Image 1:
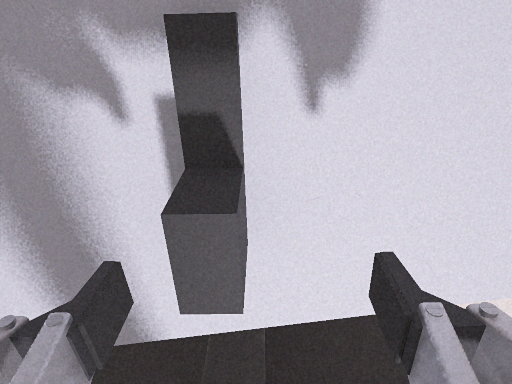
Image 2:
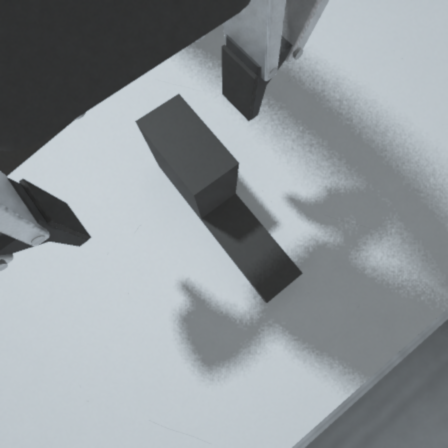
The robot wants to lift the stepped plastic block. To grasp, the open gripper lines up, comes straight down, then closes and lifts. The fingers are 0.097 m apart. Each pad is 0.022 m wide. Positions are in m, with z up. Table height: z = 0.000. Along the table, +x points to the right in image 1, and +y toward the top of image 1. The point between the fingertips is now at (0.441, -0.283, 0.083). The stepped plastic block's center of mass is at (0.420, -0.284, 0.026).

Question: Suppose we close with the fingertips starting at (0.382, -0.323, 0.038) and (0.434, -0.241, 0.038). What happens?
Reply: It slips out as the fingers close.
